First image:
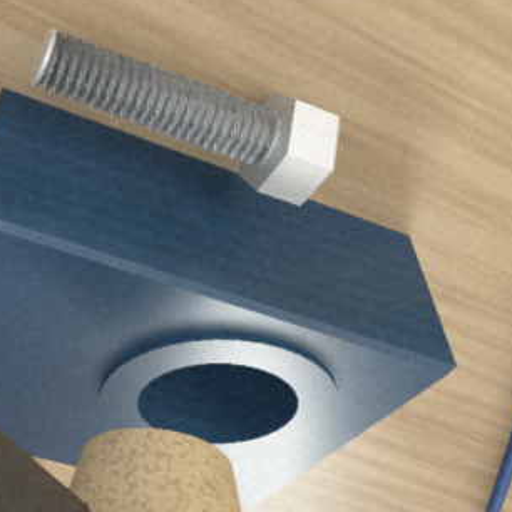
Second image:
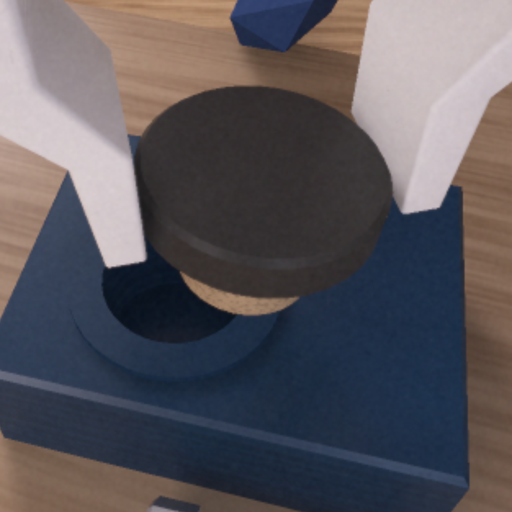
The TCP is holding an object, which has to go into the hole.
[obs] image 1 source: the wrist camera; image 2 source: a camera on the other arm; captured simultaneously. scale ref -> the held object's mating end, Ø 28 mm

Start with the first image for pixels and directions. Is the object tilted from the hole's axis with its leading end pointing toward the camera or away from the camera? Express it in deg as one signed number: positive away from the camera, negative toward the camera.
-1

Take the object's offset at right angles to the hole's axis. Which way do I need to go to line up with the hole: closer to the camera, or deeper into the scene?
Deeper into the scene.

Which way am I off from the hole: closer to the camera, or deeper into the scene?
Closer to the camera.

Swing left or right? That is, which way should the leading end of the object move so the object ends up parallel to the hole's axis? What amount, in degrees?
left, 4°
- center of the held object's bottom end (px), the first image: [156, 463]
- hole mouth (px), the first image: [217, 406]
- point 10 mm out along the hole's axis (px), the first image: [221, 464]
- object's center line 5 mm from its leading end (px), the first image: [154, 497]
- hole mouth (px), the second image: [174, 278]
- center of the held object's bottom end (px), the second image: [244, 258]
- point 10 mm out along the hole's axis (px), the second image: [174, 247]
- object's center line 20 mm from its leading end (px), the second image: [260, 177]
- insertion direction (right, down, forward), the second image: [0.04, 0.67, 0.74]
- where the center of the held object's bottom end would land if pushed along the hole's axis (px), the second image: [240, 301]
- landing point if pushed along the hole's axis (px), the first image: [155, 381]

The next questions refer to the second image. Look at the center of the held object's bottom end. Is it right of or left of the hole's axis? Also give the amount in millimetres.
right, 12.6 mm

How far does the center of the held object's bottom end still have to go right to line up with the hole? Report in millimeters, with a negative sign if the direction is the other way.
-12.6

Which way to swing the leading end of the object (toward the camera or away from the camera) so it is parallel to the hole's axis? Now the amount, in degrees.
away, 3°

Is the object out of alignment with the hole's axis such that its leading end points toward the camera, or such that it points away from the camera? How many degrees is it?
toward, 3°
